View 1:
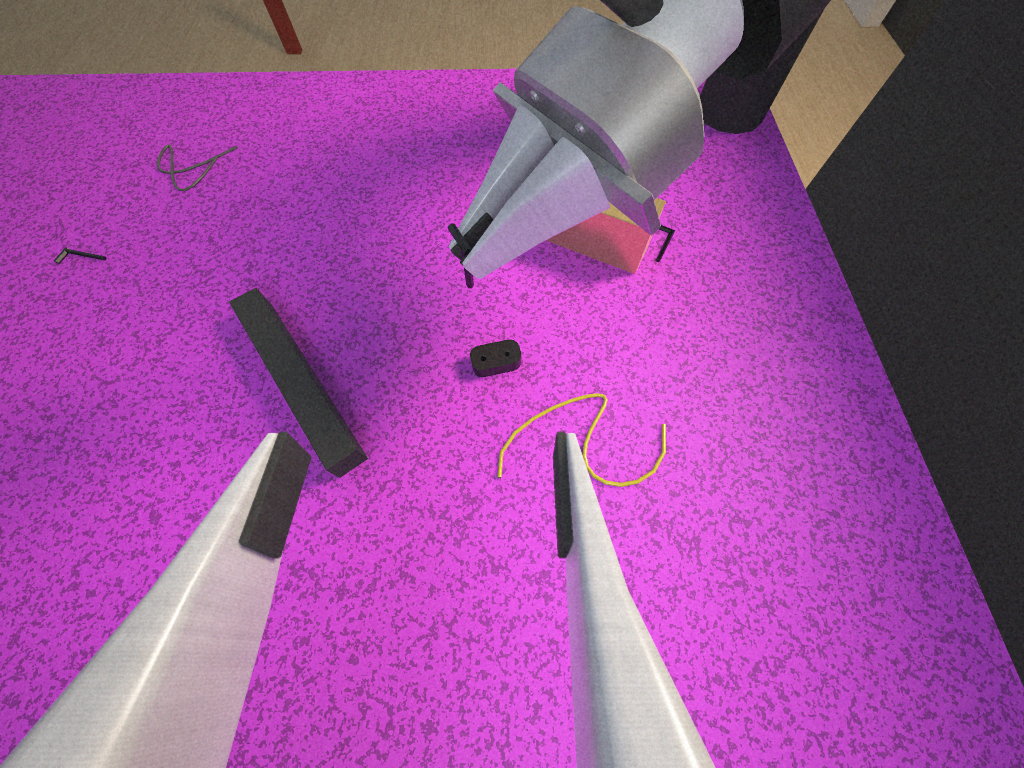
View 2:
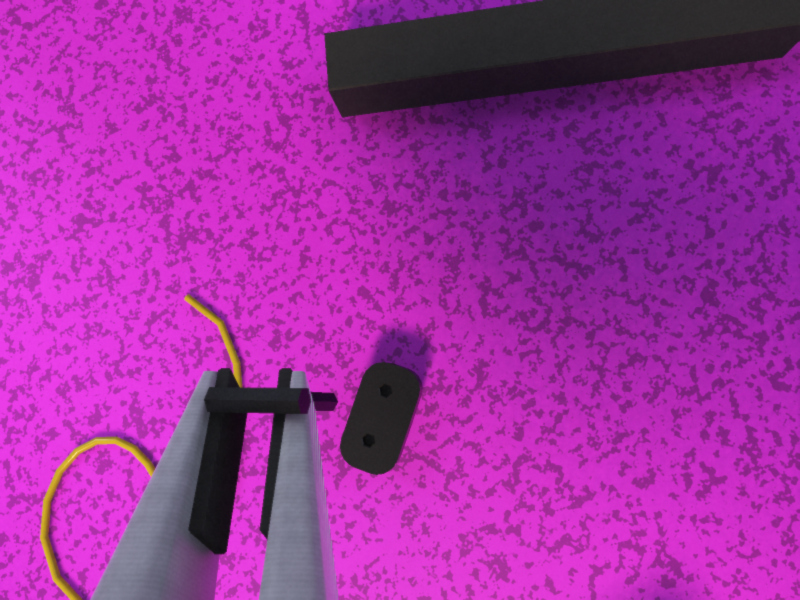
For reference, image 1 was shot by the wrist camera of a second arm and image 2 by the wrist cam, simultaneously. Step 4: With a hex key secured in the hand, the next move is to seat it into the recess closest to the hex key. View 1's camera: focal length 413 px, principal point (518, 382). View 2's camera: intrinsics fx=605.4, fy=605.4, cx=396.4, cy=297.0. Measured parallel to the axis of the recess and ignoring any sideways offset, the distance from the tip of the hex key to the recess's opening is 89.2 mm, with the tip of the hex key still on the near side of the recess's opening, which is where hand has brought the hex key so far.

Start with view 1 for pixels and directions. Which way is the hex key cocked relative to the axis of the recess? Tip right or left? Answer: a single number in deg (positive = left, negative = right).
+1
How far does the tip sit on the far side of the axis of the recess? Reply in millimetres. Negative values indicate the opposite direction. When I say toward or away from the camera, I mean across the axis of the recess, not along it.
0.0
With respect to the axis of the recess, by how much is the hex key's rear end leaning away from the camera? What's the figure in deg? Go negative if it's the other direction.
-12
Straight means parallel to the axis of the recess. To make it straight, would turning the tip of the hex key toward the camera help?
Yes
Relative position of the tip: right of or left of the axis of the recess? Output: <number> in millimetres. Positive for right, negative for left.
-0.7
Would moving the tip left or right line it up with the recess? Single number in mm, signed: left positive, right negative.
-0.7
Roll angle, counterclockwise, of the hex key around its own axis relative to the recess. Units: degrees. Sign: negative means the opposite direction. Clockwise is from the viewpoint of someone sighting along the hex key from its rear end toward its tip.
+19
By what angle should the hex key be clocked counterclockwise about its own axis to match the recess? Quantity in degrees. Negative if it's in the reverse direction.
-19
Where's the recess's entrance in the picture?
(483, 358)
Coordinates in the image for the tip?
(470, 285)
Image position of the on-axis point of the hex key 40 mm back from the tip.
(465, 247)
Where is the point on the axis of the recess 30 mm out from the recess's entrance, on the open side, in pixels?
(480, 338)
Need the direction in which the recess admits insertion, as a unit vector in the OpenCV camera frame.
[0.00, 0.42, 0.91]
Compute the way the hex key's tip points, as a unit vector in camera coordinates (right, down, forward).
[-0.06, 0.23, 0.97]
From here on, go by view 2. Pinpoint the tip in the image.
(329, 401)
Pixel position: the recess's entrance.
(385, 390)
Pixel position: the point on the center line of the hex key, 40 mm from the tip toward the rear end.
(221, 399)
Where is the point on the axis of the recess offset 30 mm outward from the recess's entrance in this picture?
(372, 393)
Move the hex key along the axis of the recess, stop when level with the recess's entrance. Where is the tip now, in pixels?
(386, 388)
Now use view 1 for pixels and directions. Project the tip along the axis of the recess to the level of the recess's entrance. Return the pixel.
(482, 358)
